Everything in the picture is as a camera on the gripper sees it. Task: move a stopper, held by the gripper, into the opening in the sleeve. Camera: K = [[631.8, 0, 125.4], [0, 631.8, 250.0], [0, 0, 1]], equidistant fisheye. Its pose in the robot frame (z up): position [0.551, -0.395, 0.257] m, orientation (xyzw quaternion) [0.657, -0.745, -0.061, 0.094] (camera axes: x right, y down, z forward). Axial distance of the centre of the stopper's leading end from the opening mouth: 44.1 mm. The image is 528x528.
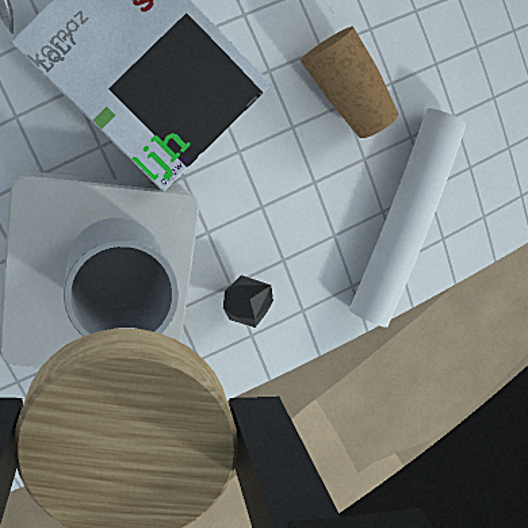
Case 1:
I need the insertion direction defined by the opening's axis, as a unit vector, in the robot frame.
[0.00, 0.00, -1.00]
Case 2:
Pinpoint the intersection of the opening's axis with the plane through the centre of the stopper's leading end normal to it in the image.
[130, 346]
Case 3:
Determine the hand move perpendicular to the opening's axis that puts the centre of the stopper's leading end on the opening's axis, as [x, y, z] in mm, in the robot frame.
[8.1, -2.3, 0.0]
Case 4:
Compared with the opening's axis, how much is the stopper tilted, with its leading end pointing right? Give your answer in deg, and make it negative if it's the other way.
3.4
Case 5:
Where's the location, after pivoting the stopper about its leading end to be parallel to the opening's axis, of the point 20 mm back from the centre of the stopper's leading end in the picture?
[131, 411]
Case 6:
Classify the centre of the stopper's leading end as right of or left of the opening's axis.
left
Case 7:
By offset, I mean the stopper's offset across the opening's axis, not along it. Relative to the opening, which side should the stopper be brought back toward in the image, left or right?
Right
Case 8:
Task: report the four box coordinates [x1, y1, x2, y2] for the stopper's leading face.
[74, 327, 177, 421]
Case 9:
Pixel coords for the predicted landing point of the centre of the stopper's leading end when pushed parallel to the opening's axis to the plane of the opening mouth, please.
[117, 321]
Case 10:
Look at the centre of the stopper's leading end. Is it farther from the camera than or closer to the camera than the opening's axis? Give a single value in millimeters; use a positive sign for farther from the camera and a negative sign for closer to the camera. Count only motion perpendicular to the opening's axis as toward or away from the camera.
8
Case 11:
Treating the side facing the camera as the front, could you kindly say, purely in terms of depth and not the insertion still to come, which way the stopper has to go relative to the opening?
Toward the front
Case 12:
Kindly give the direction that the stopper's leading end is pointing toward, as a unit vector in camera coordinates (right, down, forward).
[0.00, -0.21, 0.98]
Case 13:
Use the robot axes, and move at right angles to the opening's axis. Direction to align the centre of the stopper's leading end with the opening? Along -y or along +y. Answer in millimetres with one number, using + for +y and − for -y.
-2
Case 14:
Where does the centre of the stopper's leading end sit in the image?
[125, 376]
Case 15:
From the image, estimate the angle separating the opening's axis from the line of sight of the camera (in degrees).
16.8
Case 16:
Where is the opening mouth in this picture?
[121, 296]
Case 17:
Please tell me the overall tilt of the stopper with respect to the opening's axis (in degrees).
3.4
